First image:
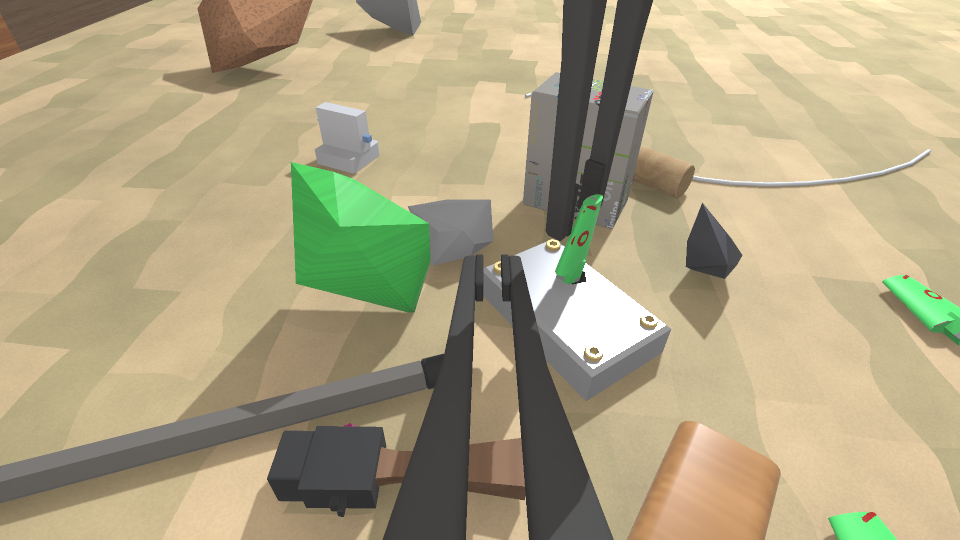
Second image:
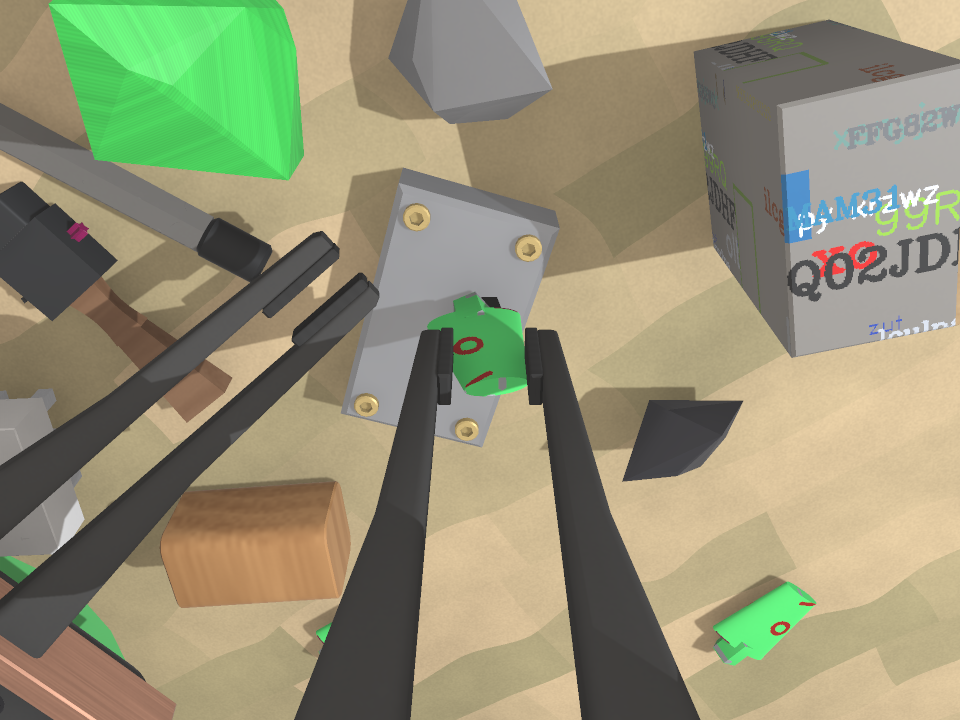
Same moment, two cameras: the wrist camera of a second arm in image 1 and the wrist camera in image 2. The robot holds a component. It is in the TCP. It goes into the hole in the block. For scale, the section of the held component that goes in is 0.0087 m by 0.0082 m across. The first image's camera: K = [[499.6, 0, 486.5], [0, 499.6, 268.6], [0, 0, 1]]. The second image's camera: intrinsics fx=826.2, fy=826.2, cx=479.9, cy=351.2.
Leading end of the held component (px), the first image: (566, 277)
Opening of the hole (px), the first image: (574, 276)
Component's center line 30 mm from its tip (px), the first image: (591, 204)
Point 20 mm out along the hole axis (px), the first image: (582, 231)
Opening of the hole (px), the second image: (484, 313)
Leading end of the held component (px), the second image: (469, 308)
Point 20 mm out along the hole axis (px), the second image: (485, 354)
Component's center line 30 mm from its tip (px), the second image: (495, 382)
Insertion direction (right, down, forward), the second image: [0.00, -0.47, 0.88]
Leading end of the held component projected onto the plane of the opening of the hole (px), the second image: (469, 306)
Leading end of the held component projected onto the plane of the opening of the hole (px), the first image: (566, 279)
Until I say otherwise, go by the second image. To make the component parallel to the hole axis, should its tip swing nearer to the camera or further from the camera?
Further
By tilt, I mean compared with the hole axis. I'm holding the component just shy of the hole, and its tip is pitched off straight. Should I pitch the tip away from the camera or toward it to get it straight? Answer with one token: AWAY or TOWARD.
AWAY
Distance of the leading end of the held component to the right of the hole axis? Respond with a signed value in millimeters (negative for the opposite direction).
-3.4
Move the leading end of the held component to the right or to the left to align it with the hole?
Right
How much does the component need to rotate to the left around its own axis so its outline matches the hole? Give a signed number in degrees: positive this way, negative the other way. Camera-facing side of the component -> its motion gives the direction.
-19
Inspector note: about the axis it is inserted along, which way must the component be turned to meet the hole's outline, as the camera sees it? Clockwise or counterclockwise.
clockwise
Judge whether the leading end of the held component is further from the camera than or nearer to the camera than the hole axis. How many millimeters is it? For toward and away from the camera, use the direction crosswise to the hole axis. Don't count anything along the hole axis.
Nearer, 1.5 mm
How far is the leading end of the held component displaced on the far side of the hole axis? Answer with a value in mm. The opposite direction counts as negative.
-1.5
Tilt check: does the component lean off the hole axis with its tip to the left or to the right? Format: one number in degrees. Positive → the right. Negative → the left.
-10
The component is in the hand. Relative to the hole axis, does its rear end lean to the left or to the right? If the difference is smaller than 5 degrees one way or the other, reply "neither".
Right
